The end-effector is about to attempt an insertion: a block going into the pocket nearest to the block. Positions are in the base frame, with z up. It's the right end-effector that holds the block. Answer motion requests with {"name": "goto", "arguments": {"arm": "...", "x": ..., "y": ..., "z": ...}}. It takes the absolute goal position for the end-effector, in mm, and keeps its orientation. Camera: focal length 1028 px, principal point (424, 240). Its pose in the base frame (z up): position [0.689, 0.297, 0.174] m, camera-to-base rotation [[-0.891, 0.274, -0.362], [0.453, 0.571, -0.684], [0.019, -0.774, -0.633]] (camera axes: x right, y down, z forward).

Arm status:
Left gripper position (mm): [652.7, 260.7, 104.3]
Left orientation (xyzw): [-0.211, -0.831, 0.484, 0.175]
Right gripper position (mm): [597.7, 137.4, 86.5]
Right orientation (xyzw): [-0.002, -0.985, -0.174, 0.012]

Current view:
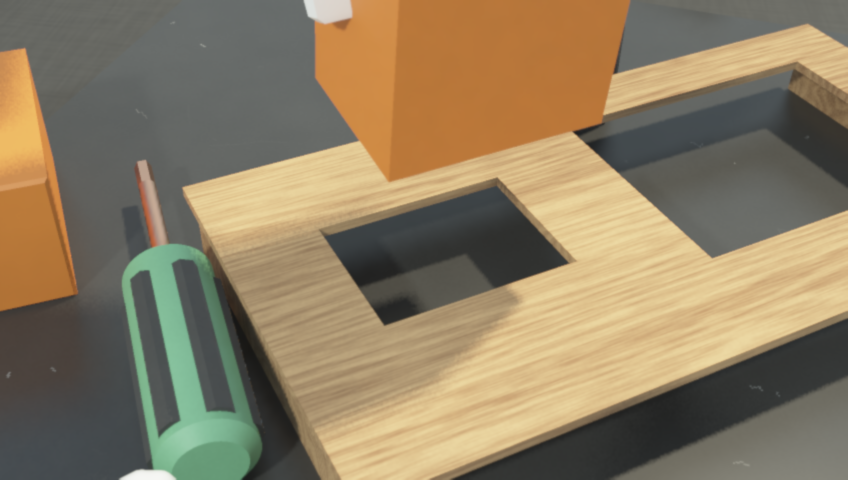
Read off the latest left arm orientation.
[-0.211, -0.831, 0.484, 0.175]
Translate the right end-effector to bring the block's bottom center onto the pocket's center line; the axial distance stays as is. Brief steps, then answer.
Now at [597.7, 137.4, 86.5]
Move by [0.0, -2.0, 0.0]
x: 597.7 + 0.0 = 597.7
y: 137.4 - 2.0 = 135.4
z: 86.5 + 0.0 = 86.5
=> {"name": "goto", "arguments": {"arm": "right", "x": 597.7, "y": 135.4, "z": 86.5}}
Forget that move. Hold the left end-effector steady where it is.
{"name": "goto", "arguments": {"arm": "left", "x": 652.7, "y": 260.7, "z": 104.3}}
